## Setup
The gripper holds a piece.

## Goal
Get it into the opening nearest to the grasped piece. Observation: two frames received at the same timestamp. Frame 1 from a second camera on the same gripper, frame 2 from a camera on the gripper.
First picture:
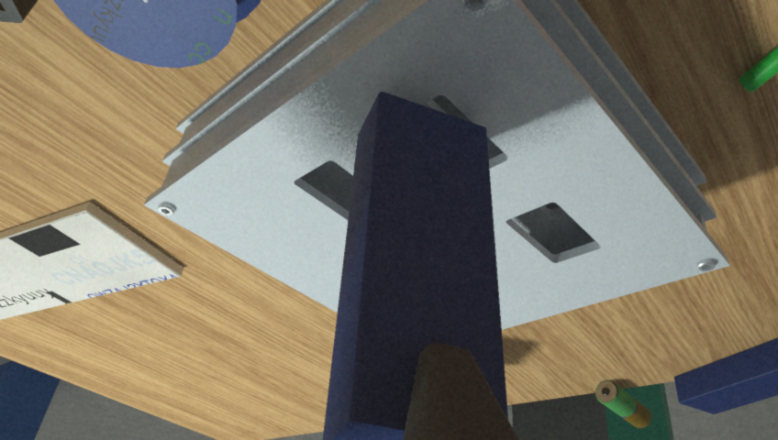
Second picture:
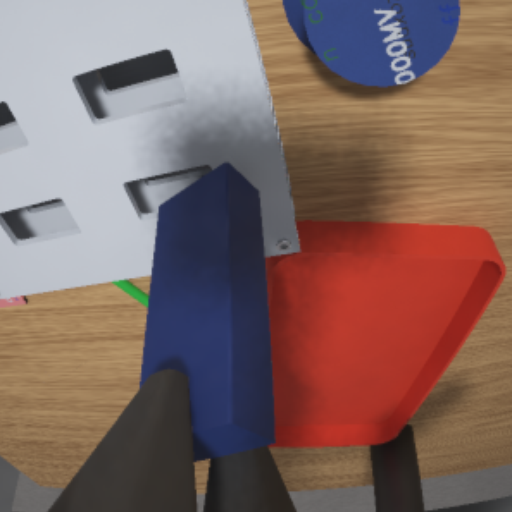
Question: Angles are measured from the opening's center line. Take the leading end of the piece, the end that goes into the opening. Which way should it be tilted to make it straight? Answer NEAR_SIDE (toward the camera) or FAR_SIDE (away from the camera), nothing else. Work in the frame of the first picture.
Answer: NEAR_SIDE
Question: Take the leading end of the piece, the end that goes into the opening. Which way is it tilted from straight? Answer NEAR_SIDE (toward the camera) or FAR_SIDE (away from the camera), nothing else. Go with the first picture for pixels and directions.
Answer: FAR_SIDE
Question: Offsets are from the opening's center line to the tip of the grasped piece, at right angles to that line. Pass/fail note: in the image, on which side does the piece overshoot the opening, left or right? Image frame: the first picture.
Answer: Left
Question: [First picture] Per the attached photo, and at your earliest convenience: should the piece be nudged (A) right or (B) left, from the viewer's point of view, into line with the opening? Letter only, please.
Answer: A
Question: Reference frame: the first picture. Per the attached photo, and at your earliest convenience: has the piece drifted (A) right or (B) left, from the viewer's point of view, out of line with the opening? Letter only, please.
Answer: B
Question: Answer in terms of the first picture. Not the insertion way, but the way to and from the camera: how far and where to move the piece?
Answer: 9 mm farther from the camera
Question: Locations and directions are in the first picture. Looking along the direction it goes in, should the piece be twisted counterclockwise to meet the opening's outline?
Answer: No.
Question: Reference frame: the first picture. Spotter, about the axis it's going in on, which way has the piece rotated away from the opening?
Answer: Counterclockwise
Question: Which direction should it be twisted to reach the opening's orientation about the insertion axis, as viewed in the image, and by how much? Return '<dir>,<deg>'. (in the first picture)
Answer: clockwise,26
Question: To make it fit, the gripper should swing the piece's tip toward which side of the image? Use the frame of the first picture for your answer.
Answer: Right
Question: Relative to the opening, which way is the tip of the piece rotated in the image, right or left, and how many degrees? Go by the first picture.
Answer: Left, 3 degrees
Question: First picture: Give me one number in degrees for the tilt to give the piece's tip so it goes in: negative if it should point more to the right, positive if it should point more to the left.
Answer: -3°
